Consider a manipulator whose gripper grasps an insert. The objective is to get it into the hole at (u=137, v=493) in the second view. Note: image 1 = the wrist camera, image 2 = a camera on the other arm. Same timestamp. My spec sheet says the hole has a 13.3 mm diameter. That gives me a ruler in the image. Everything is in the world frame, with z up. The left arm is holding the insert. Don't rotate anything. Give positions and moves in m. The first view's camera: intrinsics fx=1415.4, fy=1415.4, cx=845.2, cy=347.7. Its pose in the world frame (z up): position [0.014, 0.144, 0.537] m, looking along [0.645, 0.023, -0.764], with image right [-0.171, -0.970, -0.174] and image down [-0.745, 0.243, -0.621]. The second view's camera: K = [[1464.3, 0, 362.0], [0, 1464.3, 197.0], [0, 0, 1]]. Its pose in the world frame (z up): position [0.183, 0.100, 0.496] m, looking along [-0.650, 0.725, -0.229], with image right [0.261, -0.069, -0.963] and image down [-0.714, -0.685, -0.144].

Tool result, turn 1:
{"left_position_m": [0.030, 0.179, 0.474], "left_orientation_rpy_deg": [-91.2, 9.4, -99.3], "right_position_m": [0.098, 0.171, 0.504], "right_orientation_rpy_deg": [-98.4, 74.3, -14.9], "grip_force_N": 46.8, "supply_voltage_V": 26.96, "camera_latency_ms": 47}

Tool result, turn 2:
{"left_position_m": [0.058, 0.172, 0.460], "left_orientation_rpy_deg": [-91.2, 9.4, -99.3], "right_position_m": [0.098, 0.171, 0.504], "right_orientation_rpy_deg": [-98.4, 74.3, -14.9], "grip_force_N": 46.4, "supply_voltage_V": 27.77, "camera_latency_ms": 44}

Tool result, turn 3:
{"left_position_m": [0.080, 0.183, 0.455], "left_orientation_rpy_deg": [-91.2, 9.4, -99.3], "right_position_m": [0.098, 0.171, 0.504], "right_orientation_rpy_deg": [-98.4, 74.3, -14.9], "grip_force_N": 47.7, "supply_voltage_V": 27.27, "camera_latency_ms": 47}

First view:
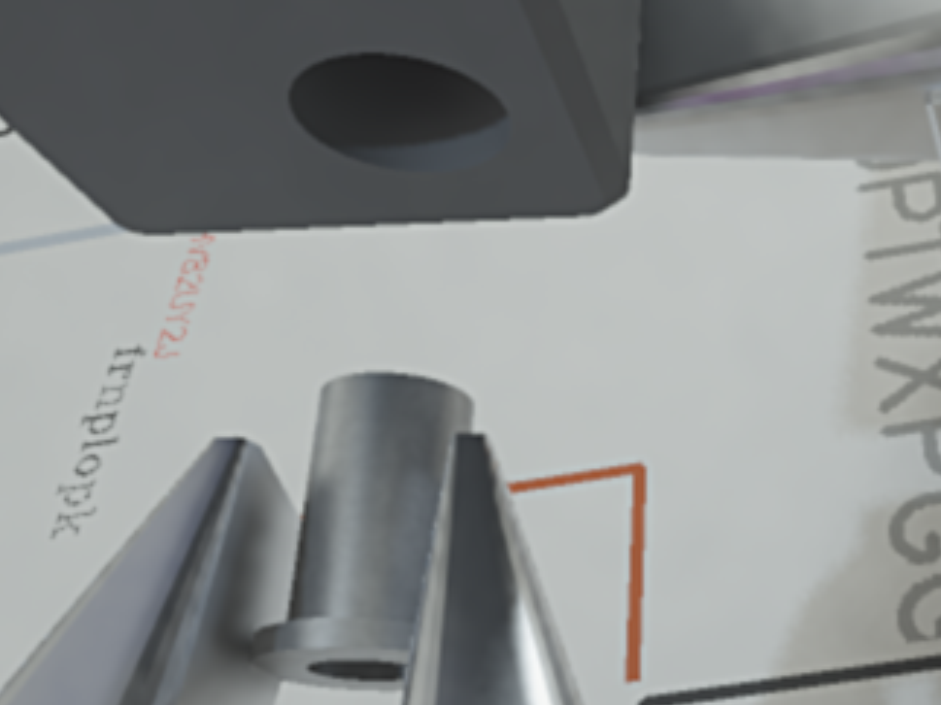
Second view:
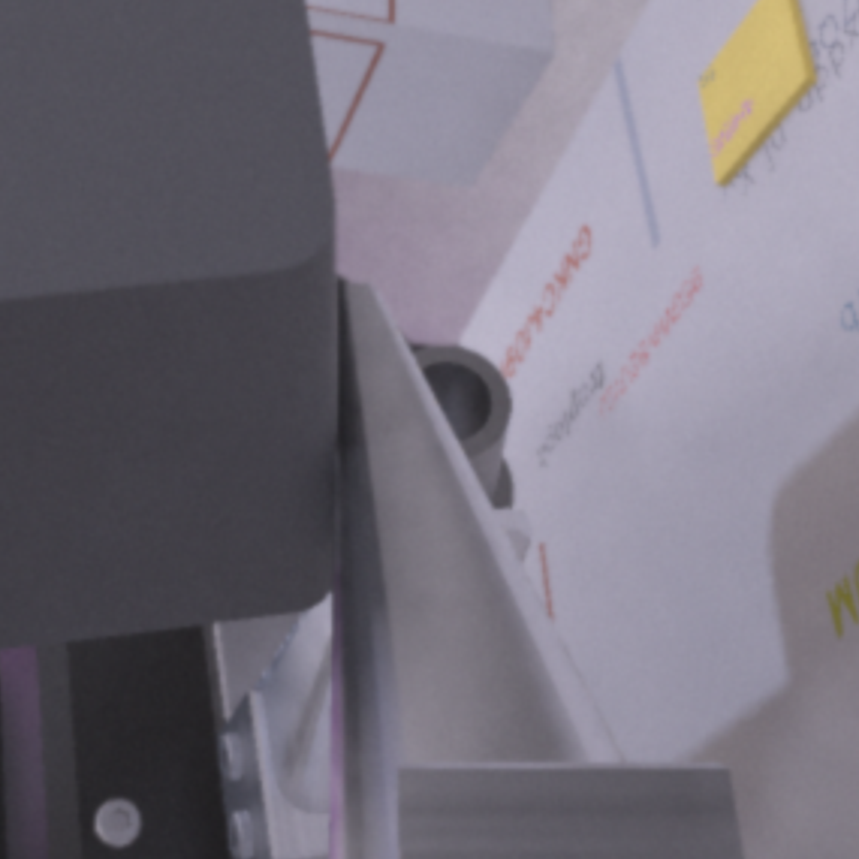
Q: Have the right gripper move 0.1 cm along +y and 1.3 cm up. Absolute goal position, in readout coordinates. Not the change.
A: [0.098, 0.172, 0.517]
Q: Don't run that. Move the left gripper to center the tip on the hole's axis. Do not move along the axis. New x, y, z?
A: [0.071, 0.173, 0.480]
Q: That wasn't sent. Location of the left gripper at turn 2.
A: [0.058, 0.172, 0.460]
